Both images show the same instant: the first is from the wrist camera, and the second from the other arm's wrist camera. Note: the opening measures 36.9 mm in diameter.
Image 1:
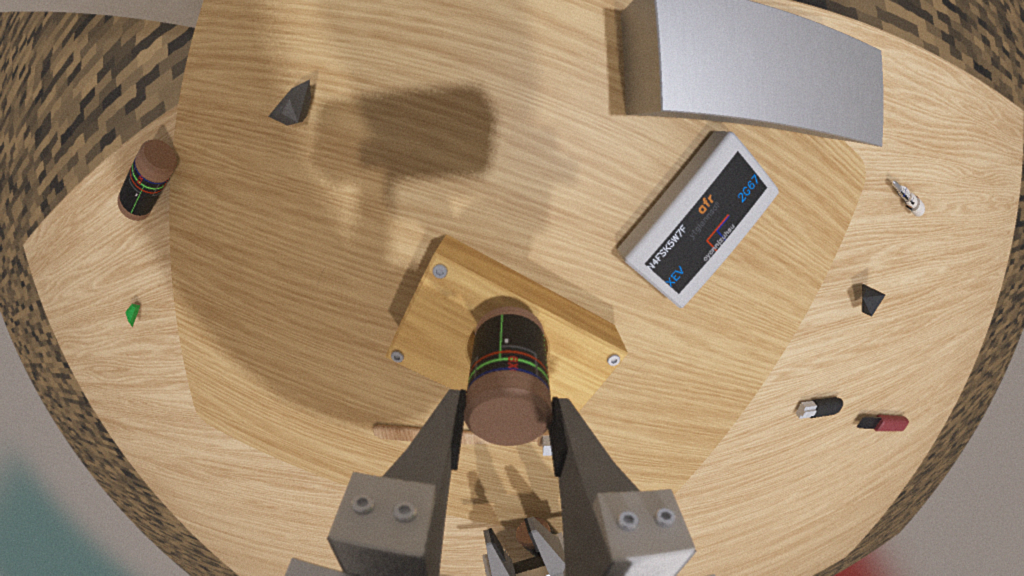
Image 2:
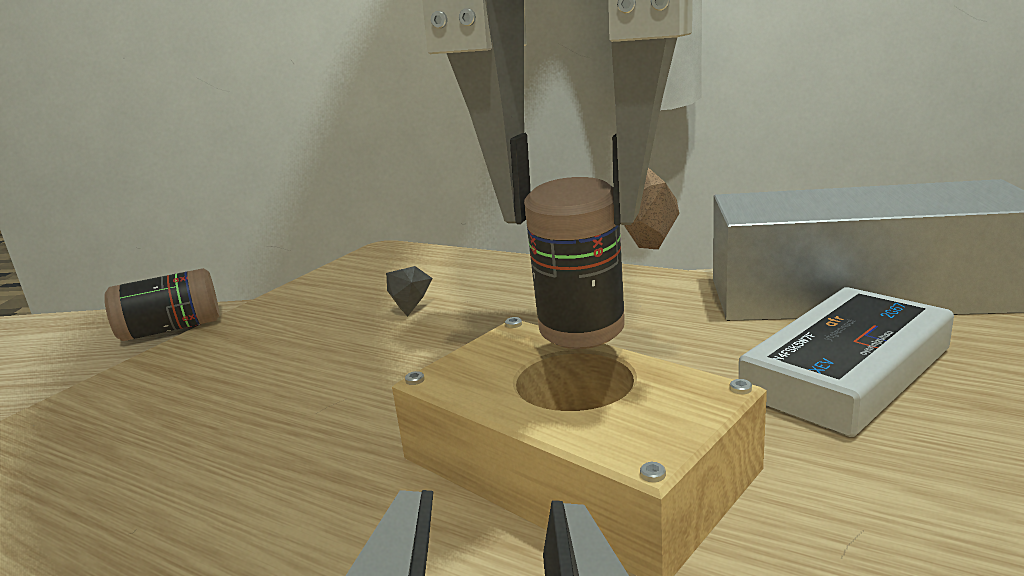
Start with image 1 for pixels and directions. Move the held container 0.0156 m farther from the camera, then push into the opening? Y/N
No. Tilt the held container's back end 6° closer to the camera, pivoting on its leading end. Then make that move, and guide it straight in.
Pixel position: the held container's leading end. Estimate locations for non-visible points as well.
(509, 332)
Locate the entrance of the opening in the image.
(507, 351)
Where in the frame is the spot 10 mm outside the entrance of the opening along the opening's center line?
(507, 364)
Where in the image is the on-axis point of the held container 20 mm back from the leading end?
(509, 364)
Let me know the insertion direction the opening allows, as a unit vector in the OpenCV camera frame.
[-0.01, -0.40, 0.92]
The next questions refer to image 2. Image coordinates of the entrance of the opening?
(574, 377)
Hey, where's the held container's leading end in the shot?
(581, 329)
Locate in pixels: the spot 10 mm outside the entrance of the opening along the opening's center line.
(572, 349)
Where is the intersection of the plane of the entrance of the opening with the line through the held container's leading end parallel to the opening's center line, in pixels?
(583, 354)
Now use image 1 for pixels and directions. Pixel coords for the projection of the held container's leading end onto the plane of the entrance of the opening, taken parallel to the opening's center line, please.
(509, 321)
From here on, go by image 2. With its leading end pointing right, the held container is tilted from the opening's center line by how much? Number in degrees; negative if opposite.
1
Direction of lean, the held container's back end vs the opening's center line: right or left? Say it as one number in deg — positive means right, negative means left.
-1
